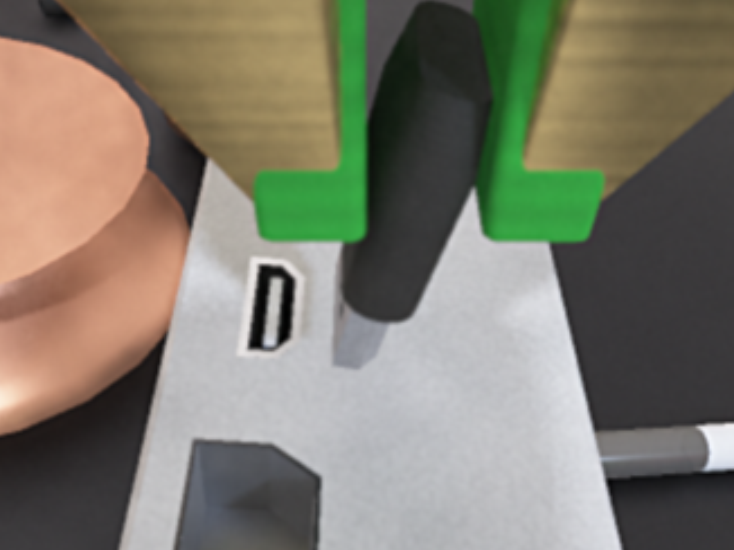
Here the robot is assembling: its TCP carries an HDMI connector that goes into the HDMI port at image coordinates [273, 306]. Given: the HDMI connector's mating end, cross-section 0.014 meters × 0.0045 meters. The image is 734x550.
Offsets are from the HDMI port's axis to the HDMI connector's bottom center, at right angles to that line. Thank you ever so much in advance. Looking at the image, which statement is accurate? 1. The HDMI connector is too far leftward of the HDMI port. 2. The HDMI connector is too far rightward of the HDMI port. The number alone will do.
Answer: 2
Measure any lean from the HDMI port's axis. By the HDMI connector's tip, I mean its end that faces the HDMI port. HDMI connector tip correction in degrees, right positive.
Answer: 8
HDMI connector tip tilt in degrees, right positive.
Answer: -8
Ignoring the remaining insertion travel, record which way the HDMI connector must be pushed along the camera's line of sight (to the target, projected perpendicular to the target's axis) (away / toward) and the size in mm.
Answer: Away, 9.2 mm
